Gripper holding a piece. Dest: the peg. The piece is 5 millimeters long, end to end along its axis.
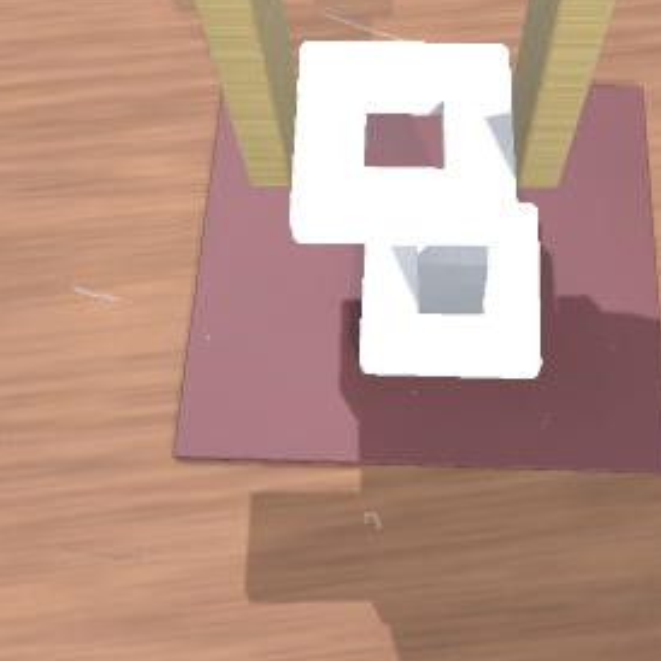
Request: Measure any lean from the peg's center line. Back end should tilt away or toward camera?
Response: toward
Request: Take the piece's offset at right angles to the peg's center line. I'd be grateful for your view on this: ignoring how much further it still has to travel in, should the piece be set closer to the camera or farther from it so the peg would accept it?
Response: closer
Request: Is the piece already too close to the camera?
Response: No
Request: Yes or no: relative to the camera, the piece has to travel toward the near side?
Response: Yes
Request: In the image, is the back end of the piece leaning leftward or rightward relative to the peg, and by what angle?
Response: Rightward, 3°
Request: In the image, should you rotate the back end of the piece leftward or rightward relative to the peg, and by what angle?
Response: Leftward, 3°
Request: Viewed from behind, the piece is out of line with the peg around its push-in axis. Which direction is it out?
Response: Counterclockwise
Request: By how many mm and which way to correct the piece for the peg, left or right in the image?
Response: 8 mm right
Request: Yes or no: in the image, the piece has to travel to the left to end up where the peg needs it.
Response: No
